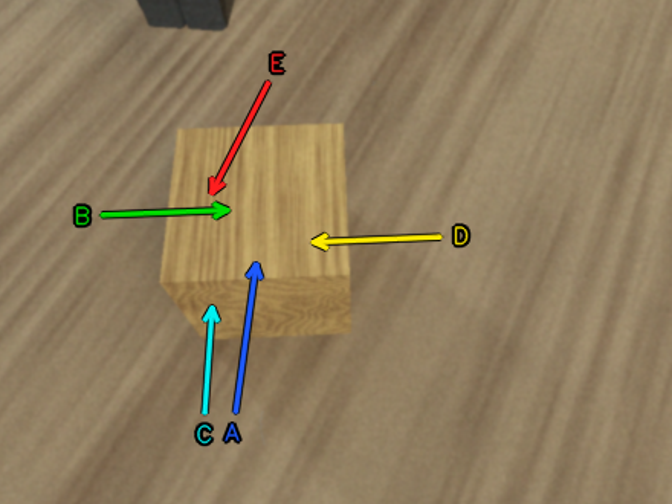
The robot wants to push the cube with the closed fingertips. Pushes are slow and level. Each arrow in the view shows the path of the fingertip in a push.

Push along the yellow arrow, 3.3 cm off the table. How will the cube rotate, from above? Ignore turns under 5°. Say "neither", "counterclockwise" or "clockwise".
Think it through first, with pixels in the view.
The push goes from (439, 237) to (313, 242).
In the view, it goes mostly left.
The center of mass is at (269, 237). Projected to the push's height, it's at (264, 219).
The push's line passes below the center of mass.
Pushing left, below the center of mass, turns it clockwise.
Answer: clockwise
